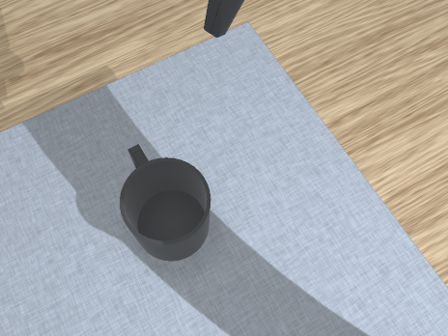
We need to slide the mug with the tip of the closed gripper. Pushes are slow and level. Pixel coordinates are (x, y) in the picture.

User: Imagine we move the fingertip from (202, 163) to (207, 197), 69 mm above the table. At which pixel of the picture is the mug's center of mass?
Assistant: (166, 209)

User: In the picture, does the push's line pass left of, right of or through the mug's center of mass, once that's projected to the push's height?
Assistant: Right of it

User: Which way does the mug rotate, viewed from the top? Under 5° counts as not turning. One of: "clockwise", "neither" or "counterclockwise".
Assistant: clockwise
